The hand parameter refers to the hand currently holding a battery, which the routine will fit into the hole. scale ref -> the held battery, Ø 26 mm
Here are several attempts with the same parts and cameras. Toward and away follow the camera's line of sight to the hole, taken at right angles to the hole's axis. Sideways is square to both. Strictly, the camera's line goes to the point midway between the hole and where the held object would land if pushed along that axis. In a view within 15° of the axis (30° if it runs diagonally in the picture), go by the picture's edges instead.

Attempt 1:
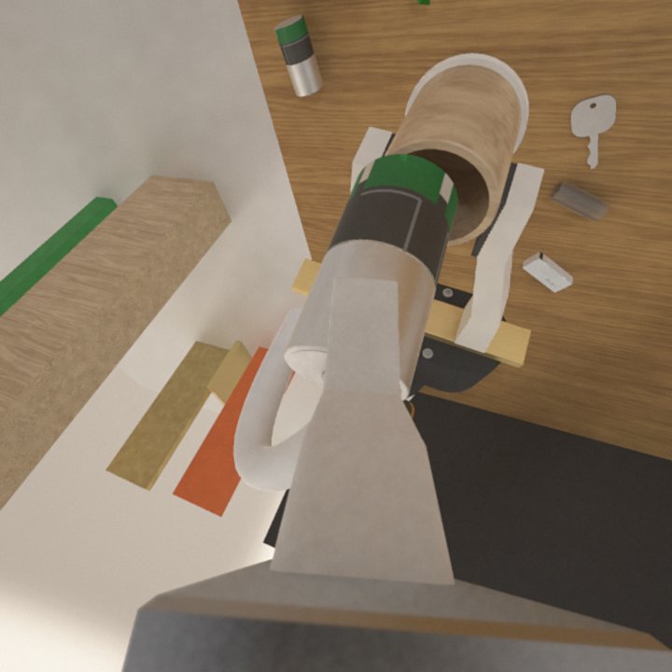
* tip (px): x=404, y=198
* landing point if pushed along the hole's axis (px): x=407, y=193

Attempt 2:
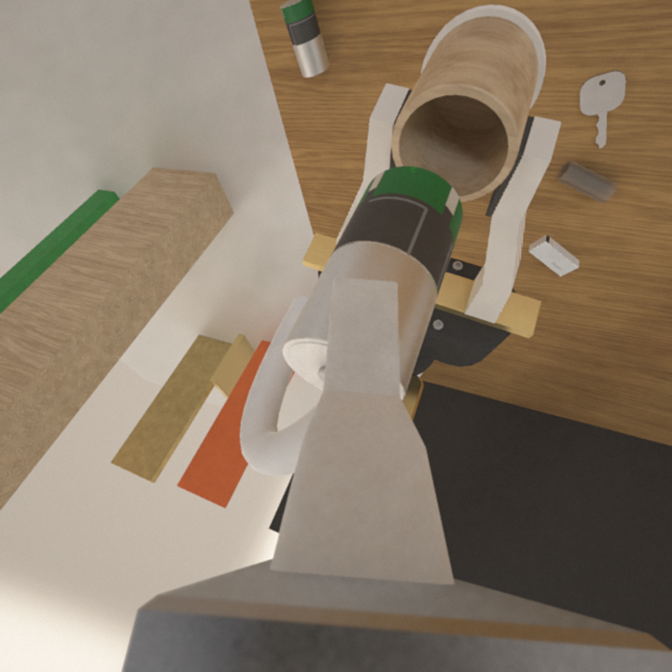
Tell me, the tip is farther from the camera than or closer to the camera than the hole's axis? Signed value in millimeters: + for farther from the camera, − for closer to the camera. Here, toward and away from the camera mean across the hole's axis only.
+8.8
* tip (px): x=411, y=211
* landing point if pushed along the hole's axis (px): x=426, y=175

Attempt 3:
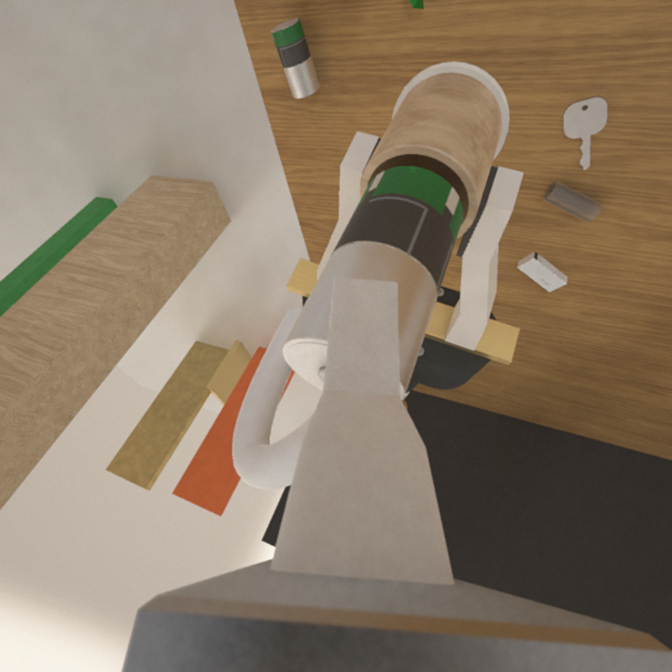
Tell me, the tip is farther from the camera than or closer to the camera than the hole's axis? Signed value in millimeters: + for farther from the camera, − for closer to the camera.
0.0
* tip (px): x=411, y=211
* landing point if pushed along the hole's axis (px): x=415, y=202

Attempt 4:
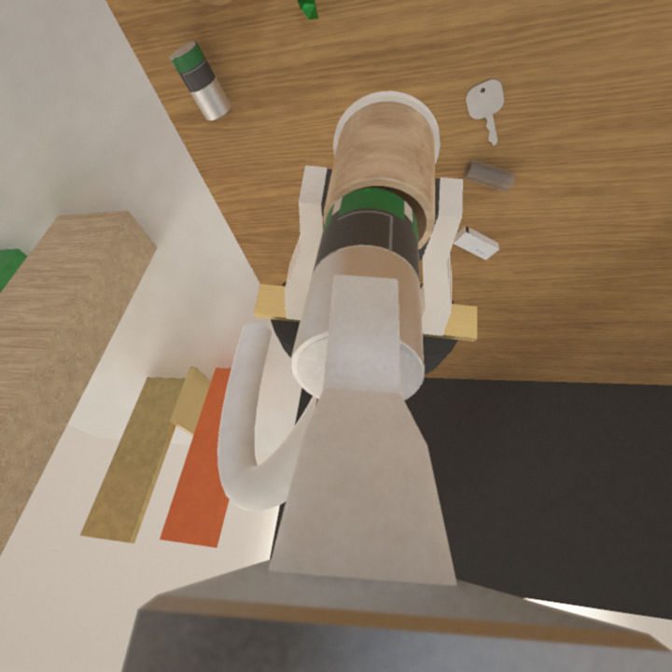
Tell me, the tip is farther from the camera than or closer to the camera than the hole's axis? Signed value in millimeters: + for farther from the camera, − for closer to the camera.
-0.1
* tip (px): x=370, y=231
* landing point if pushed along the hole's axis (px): x=371, y=224

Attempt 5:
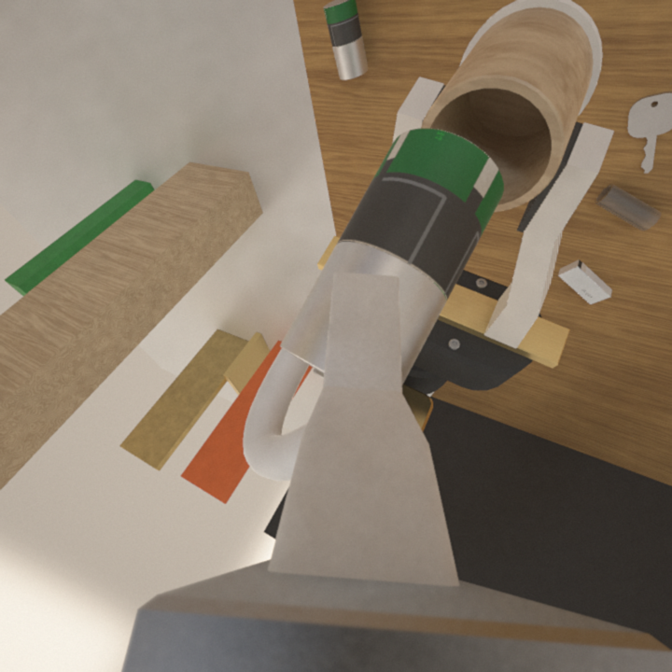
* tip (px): x=445, y=173
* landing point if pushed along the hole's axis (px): x=461, y=146

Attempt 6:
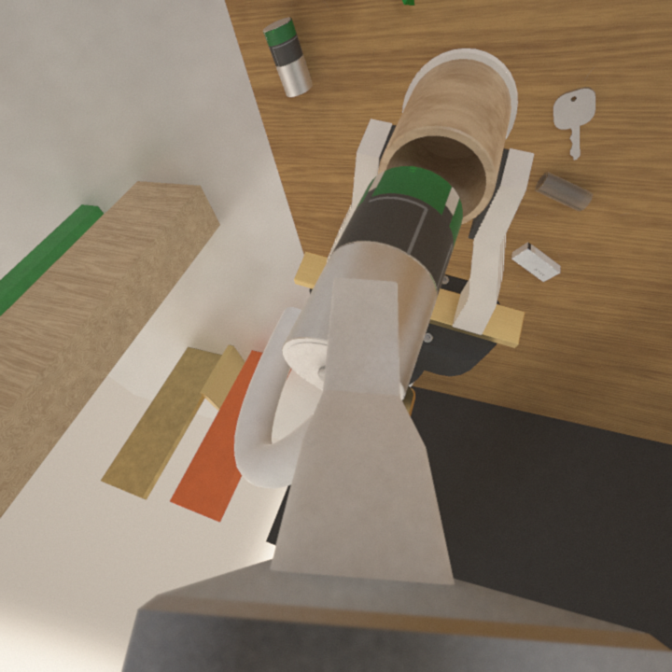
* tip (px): x=411, y=211
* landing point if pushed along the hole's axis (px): x=422, y=181

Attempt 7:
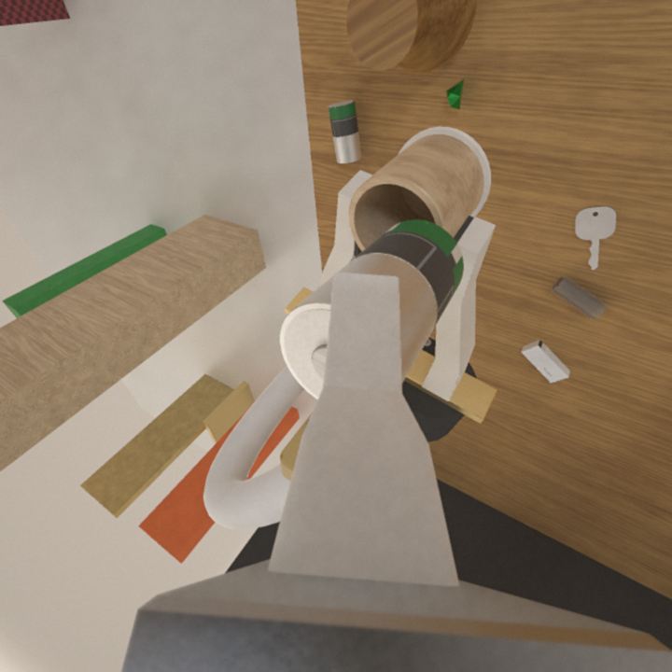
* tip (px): x=417, y=264
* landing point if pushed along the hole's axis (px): x=425, y=255
